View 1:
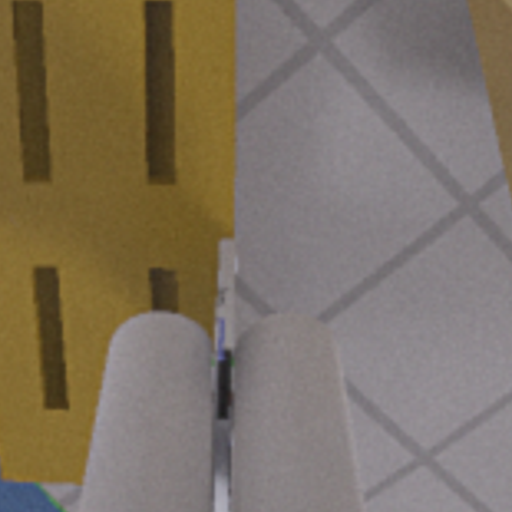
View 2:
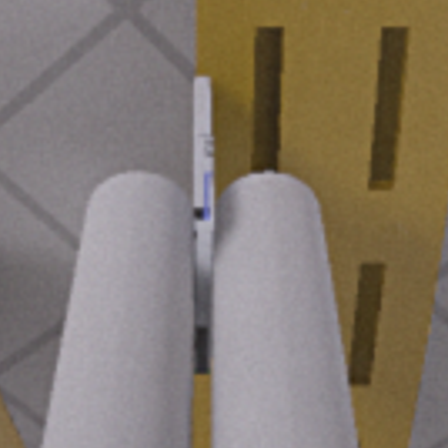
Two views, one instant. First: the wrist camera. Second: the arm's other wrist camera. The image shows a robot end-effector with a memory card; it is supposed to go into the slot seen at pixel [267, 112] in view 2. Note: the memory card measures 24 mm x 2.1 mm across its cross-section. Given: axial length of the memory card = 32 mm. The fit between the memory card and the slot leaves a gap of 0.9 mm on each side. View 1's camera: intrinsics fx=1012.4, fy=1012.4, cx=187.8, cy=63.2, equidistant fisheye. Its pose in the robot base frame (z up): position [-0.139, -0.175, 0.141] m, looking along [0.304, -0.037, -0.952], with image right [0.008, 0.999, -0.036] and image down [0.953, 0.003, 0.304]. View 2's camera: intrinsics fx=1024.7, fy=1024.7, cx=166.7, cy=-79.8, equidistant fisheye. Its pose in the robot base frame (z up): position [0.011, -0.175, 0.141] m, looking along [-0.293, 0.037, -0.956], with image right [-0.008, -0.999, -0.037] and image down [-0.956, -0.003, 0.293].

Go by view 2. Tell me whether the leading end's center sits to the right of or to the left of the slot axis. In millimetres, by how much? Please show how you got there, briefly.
Leading end at [201, 151], slot at [267, 112]
Gap along the axis ≈ 0.8 mm
Pushed straight in, it lands at [201, 148]
Its miss has a component of 67.8 px left
Scale that way ≈ 7.18 px/mm
Offset = 67.8 / 7.18 = 9.4 mm
Answer: left, 9.4 mm
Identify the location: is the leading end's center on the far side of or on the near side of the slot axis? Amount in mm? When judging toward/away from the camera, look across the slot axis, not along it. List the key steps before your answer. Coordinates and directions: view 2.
View 2: leading end at [201, 151], slot at [267, 112]
View 1: leading end at [227, 314], slot at [164, 344]
Let g be the gap along the axis, d the offset away from view 2's camera, and s the offset to the right in view 2
s ≈ -9.4 mm
In view 2 it looks 4.4 mm out along the axis: 0.47 g + 0.88 d + 0.06 s = 4.4
In view 1 it looks -5.1 mm out along the axis: 0.56 g - 0.82 d + 0.14 s = -5.1
Solving: g = 0.8 mm, d = 5.2 mm
Answer: far side, 5.2 mm
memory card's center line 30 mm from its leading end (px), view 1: [222, 435]
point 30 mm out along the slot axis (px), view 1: [151, 477]
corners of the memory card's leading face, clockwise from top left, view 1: [220, 239], [235, 239], [233, 384], [219, 384]
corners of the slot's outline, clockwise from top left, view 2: [255, 26], [285, 26], [278, 191], [250, 191]
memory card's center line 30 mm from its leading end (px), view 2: [203, 291]
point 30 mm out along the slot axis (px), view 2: [280, 235]
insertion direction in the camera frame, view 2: [0.04, -0.29, 0.96]
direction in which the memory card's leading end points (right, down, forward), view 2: [0.02, -0.34, 0.94]
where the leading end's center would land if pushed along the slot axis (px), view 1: [227, 311]
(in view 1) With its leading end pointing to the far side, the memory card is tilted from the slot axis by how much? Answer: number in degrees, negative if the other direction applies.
3
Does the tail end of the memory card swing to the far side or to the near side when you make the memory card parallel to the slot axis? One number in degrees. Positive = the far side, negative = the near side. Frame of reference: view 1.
3
